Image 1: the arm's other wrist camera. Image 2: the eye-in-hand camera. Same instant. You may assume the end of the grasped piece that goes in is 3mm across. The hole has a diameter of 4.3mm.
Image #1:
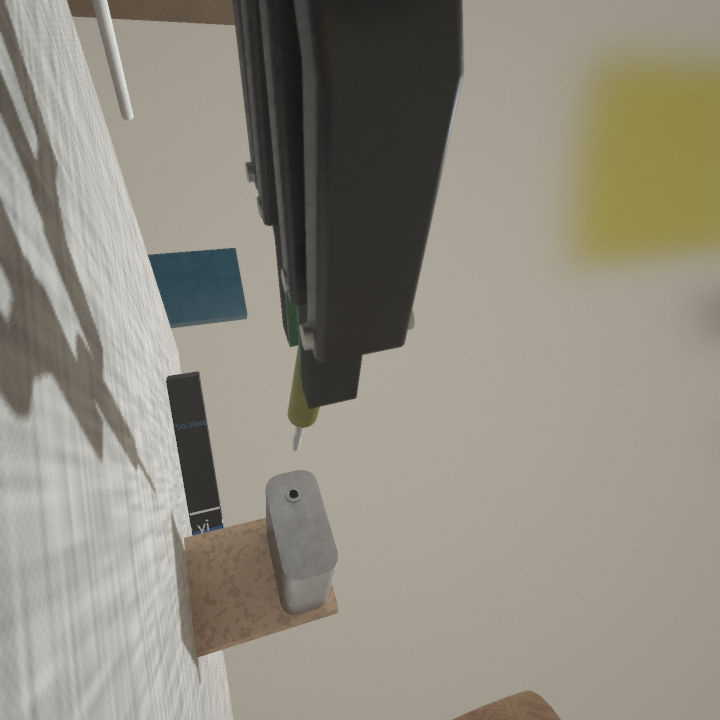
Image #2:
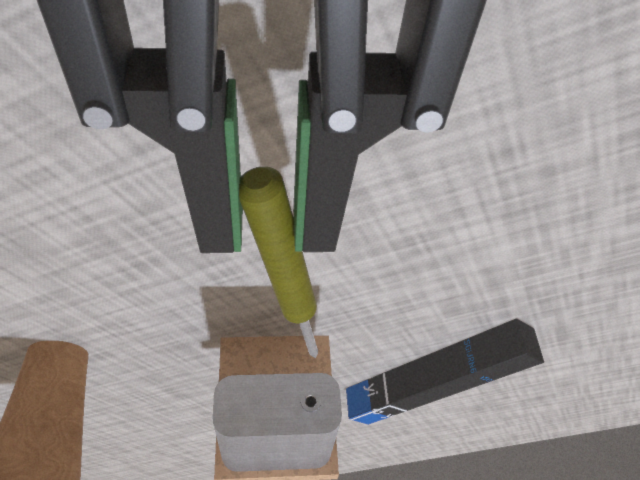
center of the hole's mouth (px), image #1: (293, 493)
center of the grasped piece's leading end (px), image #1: (294, 451)
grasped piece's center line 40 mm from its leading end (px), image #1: (303, 407)
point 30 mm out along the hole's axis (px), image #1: (296, 459)
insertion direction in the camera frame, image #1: [-0.13, 0.66, 0.74]
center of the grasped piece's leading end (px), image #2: (315, 357)
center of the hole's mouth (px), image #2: (310, 401)
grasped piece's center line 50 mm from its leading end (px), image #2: (290, 281)
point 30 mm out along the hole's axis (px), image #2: (315, 370)
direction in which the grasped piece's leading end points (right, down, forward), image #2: [0.13, 0.58, 0.81]
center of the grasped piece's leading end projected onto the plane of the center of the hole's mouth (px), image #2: (309, 398)
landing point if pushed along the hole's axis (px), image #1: (291, 495)

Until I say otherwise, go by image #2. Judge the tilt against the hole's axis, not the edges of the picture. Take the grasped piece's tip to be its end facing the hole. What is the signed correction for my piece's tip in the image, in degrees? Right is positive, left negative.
-11°

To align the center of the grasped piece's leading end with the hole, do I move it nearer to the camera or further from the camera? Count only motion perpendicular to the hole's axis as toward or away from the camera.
nearer

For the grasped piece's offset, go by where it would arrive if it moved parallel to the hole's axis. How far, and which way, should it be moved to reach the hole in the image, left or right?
1 mm right

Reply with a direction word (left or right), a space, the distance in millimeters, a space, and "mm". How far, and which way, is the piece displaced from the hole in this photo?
left 1 mm

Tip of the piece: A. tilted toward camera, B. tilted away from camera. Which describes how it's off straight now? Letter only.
B

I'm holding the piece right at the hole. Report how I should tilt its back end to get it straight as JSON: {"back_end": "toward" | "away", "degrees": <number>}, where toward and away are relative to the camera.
{"back_end": "away", "degrees": 2}

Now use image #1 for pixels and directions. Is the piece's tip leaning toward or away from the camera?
It's leaning away from the camera.

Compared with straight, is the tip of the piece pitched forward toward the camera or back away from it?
The tip is pitched back away from the camera.

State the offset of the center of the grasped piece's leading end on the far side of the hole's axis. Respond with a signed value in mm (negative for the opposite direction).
-1

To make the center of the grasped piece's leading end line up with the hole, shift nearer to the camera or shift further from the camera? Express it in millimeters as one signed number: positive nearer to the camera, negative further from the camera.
-1
